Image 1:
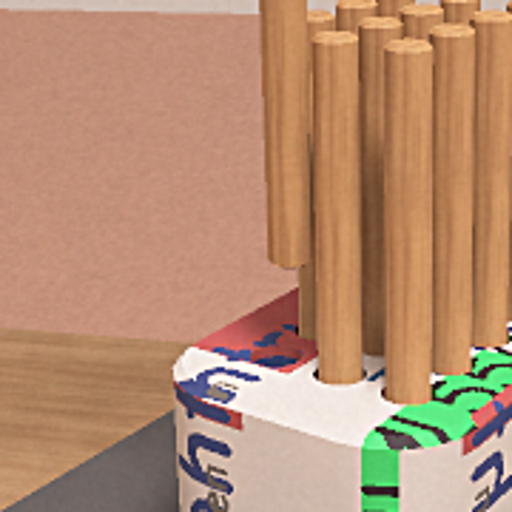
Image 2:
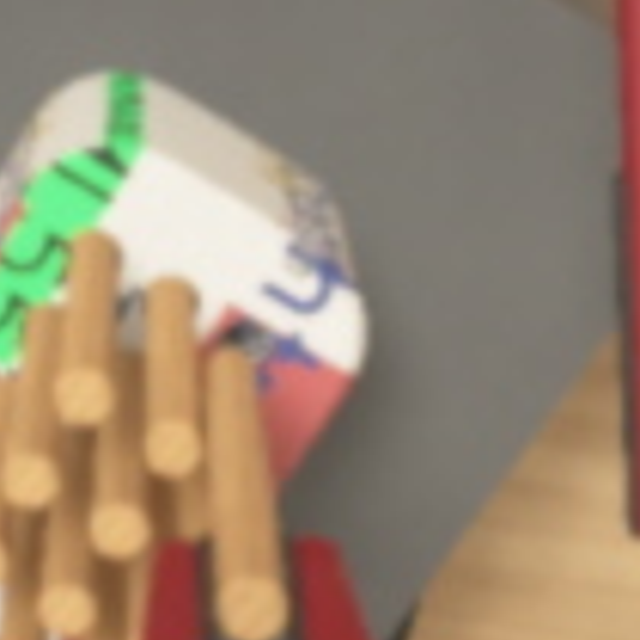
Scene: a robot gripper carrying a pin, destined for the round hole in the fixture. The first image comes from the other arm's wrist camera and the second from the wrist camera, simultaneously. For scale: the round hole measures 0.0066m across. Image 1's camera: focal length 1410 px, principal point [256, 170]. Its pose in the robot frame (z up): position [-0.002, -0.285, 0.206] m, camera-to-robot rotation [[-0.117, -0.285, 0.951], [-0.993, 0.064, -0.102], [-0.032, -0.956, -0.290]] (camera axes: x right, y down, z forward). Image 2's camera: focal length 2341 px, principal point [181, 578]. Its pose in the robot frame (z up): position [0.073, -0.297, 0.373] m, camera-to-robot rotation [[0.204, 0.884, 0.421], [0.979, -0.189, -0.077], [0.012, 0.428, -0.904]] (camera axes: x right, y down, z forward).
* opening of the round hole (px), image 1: [276, 356]
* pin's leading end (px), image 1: [289, 260]
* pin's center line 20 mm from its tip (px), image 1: [285, 106]
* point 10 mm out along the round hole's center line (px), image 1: [274, 282]
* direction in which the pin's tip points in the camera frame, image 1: [0.03, 0.92, 0.39]
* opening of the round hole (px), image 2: [245, 347]
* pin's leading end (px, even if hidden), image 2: [229, 372]
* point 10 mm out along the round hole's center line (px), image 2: [249, 379]
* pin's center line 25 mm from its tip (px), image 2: [235, 438]
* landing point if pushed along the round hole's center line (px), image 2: [225, 328]
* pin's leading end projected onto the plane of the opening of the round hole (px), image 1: [292, 363]

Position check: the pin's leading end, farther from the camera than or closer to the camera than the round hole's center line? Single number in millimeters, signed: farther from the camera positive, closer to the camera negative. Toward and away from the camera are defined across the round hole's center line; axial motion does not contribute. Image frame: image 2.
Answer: -2

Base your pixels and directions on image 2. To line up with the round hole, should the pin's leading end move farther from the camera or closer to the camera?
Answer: farther

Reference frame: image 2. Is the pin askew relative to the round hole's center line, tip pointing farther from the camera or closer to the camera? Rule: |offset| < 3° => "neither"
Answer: farther

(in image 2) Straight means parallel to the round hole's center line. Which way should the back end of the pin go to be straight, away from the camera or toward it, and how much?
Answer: Away from the camera, 6 degrees.

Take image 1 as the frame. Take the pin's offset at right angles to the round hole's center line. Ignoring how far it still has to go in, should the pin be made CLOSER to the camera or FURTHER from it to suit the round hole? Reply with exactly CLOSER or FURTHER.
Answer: FURTHER
